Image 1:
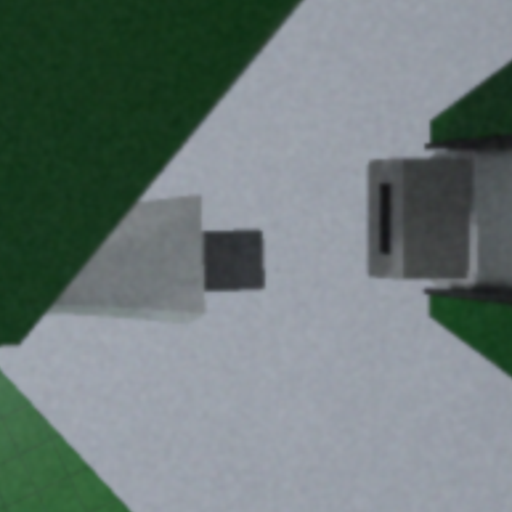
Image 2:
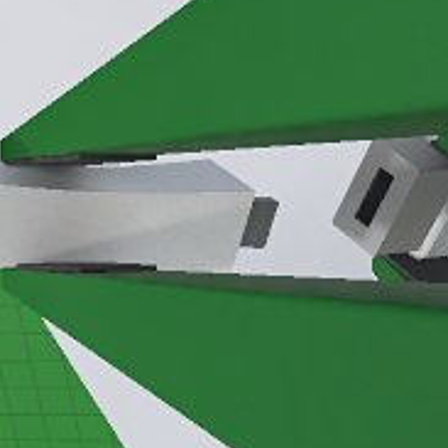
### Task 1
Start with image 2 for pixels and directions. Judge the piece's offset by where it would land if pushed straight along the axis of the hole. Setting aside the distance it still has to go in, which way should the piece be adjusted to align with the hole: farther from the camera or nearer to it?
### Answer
Nearer
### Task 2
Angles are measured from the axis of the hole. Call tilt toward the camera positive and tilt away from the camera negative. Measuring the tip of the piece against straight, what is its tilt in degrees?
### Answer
+9°
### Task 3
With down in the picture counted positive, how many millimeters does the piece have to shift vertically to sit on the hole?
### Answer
-2.7 mm
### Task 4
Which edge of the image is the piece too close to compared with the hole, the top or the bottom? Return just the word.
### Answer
bottom
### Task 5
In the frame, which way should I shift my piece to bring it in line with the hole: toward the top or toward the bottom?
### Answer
top
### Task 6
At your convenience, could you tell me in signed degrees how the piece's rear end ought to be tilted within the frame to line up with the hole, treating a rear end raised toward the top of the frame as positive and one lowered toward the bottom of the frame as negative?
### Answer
-6°
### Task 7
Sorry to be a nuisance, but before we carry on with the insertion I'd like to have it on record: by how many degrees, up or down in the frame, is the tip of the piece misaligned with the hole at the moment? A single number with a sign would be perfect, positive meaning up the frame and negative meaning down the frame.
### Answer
-6°
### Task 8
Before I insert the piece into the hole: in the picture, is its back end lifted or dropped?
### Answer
Lifted
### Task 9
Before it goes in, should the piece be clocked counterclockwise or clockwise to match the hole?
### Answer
clockwise
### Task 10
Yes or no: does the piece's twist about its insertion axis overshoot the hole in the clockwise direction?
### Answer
No
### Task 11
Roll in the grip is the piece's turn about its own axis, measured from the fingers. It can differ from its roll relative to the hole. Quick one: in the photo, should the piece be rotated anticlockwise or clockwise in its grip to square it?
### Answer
It should be rotated anticlockwise in its grip.
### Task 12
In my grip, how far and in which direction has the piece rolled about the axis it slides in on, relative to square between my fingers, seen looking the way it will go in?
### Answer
24° clockwise
